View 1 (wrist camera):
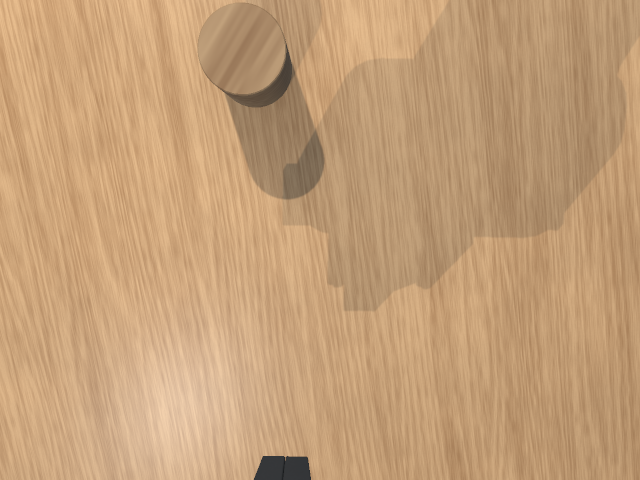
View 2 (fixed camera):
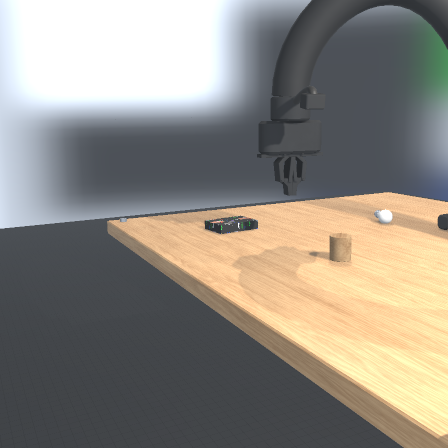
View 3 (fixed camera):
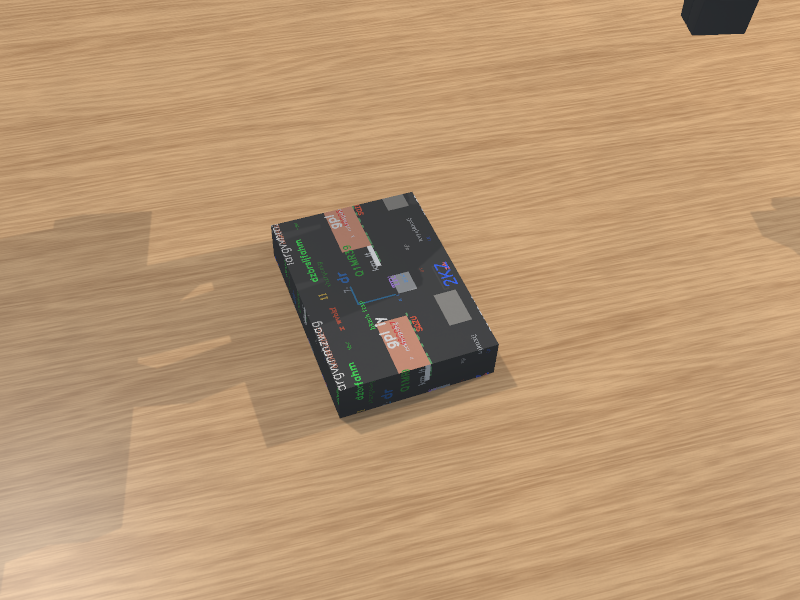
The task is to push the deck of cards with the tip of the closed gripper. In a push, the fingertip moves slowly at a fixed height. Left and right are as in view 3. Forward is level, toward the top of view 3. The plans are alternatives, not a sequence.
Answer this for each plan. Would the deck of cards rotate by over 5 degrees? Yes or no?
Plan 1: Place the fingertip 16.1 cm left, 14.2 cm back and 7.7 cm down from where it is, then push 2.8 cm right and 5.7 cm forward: Yes
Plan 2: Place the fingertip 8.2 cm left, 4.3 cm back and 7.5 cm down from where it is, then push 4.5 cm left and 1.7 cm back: Yes
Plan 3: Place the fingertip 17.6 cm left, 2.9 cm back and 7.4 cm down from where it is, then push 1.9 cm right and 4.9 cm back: Yes
